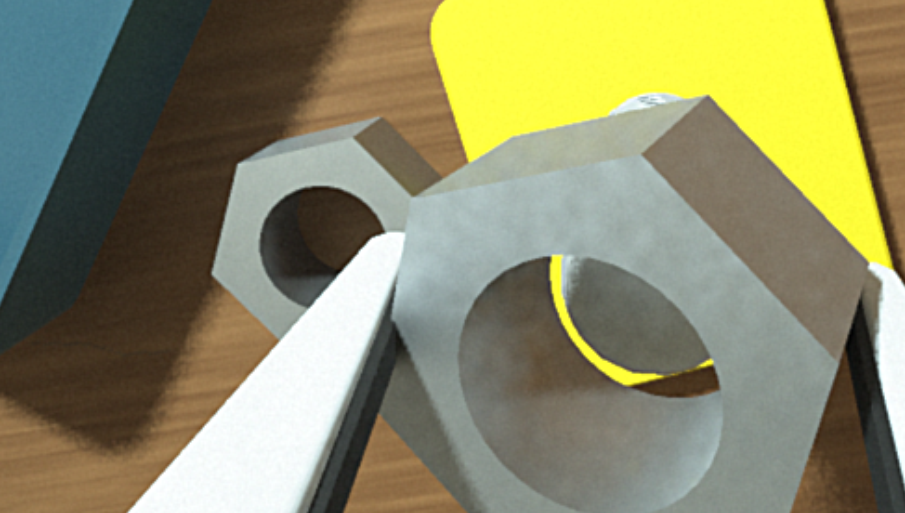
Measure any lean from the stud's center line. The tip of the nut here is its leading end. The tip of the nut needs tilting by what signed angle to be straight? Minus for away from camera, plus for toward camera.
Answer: -5°

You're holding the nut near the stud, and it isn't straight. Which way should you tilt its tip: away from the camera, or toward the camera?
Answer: away

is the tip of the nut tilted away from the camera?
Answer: no

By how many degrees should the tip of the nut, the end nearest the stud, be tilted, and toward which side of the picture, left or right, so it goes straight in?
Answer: 18° to the left

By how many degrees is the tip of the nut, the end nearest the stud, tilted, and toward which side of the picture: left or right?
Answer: 18° to the right

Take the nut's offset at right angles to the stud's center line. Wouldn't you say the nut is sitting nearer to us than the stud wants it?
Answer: Yes
